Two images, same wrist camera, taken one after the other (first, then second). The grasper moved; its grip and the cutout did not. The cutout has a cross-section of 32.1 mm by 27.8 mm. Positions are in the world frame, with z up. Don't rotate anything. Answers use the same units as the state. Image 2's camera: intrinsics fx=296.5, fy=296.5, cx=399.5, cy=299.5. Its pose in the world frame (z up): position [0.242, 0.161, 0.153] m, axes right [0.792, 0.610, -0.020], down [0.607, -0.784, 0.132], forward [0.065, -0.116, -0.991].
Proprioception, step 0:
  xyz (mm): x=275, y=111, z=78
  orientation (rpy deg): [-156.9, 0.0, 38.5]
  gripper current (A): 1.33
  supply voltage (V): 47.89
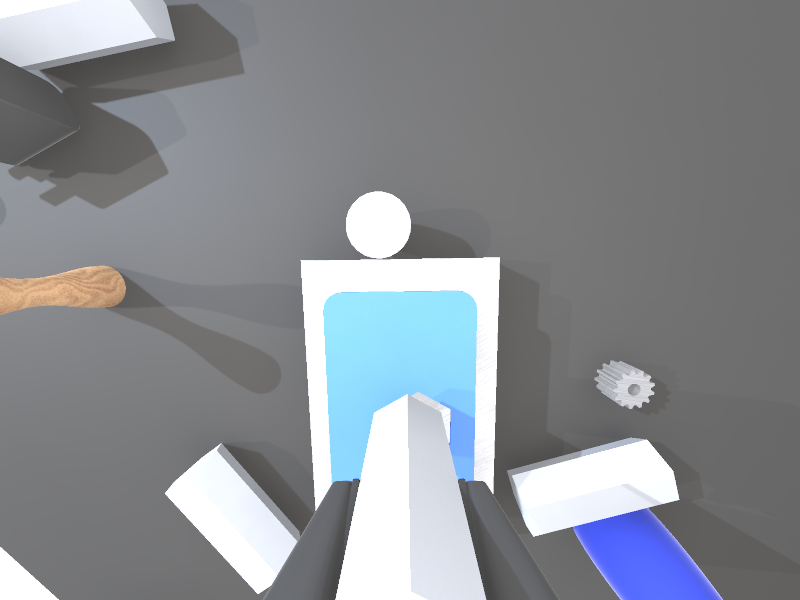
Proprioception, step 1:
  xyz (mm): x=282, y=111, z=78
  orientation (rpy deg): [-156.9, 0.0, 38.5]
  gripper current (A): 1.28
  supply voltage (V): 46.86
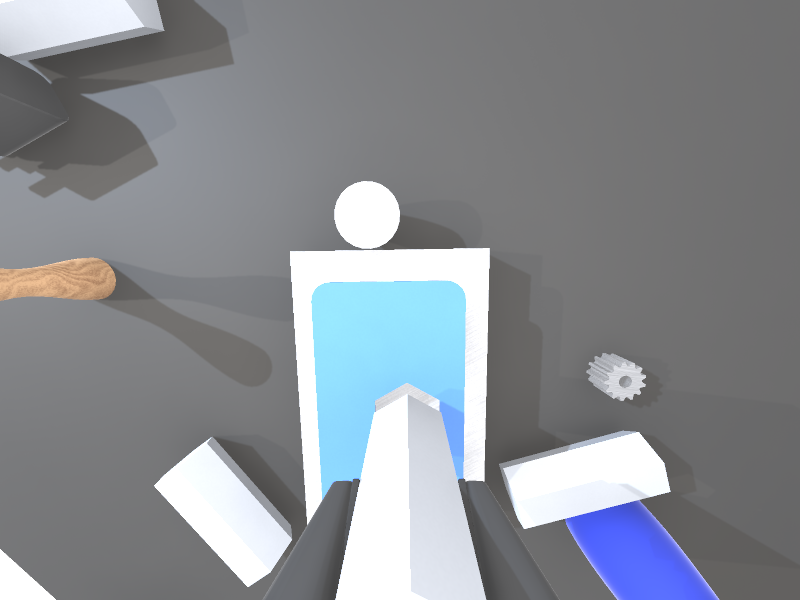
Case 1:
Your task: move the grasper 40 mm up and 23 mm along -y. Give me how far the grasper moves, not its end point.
x=0, y=-23, z=40
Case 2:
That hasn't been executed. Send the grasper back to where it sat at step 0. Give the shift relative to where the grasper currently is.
x=-7, y=0, z=0
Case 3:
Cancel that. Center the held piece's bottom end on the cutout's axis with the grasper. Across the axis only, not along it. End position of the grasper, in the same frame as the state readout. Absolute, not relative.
x=282, y=110, z=78
